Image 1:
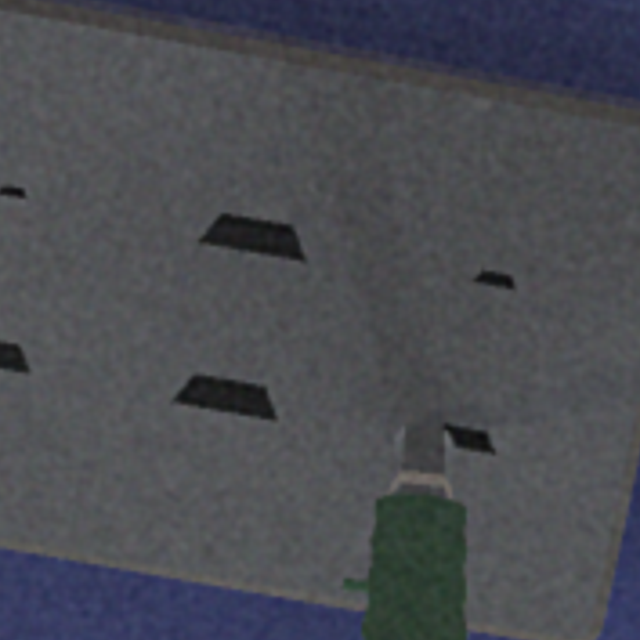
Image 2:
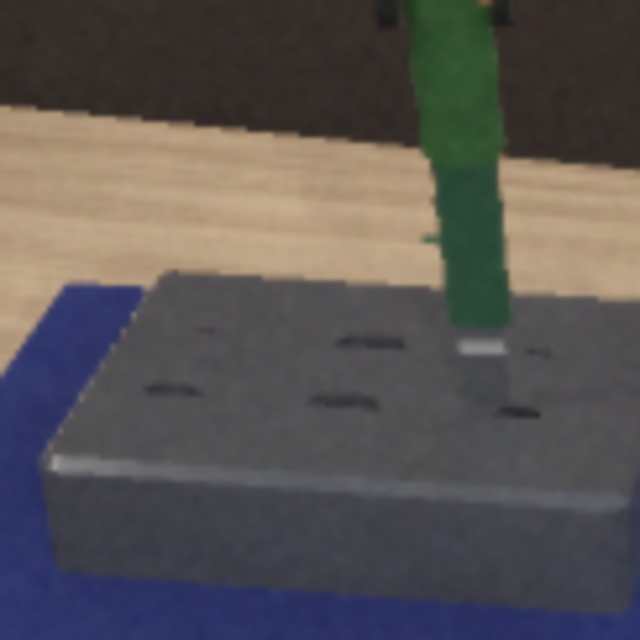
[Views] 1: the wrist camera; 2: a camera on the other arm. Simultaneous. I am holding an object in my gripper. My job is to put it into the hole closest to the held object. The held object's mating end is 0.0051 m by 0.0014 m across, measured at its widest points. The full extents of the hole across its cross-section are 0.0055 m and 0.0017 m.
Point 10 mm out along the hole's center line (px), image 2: [515, 335]
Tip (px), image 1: [424, 433]
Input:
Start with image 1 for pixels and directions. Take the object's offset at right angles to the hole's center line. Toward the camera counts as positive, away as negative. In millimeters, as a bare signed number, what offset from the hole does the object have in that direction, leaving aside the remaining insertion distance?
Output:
1.0
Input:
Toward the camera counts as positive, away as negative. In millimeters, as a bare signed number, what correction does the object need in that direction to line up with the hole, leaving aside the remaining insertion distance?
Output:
-1.0
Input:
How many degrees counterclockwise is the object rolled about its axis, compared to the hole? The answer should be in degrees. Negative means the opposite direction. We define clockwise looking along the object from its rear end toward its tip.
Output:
5
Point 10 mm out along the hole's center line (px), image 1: [468, 472]
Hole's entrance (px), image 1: [464, 438]
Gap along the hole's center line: 1.1 mm
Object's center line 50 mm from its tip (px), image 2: [451, 40]
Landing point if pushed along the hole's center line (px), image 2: [489, 410]
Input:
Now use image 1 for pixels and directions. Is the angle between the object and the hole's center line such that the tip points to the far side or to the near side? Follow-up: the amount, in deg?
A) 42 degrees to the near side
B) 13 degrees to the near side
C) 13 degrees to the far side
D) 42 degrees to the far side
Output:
B
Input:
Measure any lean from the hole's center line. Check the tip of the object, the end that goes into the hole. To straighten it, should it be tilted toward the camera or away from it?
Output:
Away from it
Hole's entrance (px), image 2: [518, 412]
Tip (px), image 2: [488, 401]
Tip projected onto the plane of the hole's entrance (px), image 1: [424, 430]
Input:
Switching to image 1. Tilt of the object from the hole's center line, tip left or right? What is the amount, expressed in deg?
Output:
Right, 3 degrees
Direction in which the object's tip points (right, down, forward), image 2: [0.02, 0.70, 0.71]
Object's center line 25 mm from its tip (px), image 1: [416, 599]
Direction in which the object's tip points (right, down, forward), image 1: [0.04, -0.38, 0.92]
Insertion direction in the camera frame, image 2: [0.00, 0.84, 0.54]
